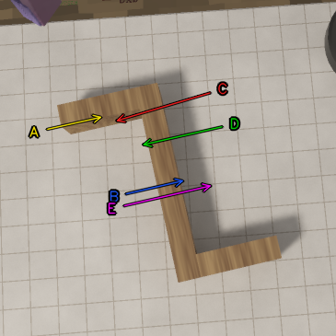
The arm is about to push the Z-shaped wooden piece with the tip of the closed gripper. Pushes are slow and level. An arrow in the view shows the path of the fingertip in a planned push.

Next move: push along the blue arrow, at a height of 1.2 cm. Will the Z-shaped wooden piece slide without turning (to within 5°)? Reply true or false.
true
